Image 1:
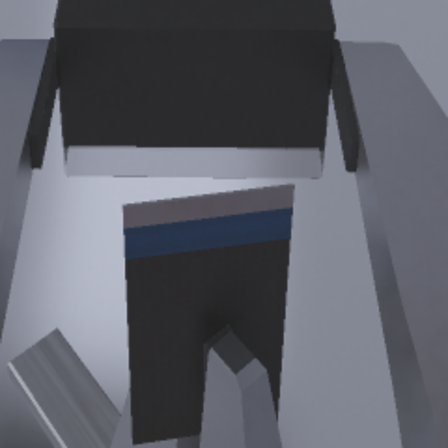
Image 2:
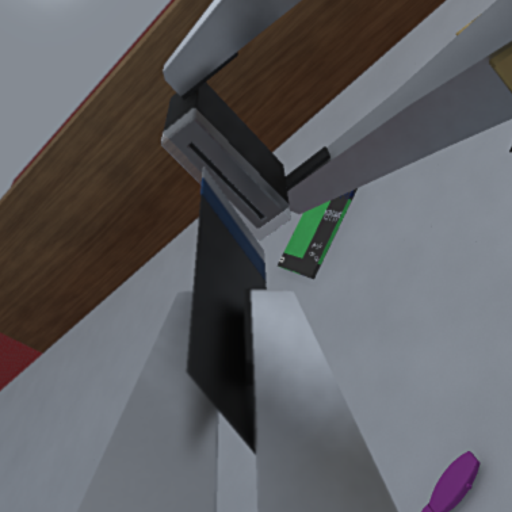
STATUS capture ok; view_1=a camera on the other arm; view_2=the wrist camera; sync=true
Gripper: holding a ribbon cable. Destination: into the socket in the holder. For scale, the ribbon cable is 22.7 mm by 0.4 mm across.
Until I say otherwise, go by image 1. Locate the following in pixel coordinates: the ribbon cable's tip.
(209, 195)

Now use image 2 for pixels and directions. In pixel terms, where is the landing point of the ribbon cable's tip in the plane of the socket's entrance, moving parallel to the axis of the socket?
(234, 189)

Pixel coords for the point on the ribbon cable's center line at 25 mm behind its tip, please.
(234, 292)

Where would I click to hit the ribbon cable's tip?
(234, 210)

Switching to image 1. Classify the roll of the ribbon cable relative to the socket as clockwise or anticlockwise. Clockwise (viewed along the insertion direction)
clockwise

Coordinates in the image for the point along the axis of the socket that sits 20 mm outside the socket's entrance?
(193, 256)

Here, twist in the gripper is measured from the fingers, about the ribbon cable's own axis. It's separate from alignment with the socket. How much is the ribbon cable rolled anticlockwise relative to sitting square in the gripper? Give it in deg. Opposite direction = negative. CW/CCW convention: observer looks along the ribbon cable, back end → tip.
31.1

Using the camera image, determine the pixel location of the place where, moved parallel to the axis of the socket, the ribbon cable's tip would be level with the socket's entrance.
(210, 149)

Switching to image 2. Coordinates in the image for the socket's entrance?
(227, 182)

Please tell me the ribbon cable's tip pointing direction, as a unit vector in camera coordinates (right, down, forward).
[0.00, -0.38, 0.92]

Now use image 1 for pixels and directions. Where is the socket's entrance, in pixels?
(193, 149)

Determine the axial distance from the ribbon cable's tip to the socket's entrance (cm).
0.8

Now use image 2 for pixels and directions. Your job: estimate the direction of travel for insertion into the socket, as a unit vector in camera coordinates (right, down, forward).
[0.00, -0.38, 0.92]

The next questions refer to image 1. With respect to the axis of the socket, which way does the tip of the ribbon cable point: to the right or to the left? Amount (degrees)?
0.0°

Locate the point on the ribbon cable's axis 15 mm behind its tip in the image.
(208, 272)
